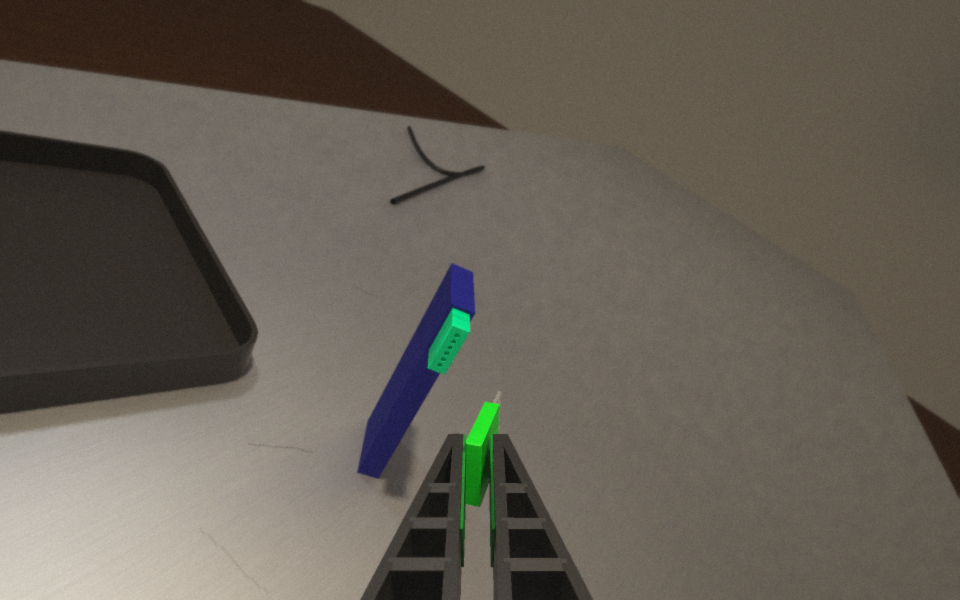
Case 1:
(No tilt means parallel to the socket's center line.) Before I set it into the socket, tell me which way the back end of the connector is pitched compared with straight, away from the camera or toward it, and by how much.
Toward the camera by 11°
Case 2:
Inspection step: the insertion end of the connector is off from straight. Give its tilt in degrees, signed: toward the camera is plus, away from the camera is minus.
-11°
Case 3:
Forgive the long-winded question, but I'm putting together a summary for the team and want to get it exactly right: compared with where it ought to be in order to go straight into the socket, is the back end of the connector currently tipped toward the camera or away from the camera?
Toward
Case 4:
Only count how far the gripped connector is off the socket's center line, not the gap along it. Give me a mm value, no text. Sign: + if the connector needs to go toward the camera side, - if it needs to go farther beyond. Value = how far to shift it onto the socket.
-6
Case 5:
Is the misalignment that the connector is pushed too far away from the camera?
No
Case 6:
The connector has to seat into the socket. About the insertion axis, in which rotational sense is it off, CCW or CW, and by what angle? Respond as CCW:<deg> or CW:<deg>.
CCW:27
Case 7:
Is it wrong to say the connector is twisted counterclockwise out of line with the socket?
No
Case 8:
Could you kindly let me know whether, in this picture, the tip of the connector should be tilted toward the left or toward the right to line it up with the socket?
The tip should be tilted toward the left.
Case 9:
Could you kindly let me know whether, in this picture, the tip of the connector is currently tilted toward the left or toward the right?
The tip is tilted toward the right.
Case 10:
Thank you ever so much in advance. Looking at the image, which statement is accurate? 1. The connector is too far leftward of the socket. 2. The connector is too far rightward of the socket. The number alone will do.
2
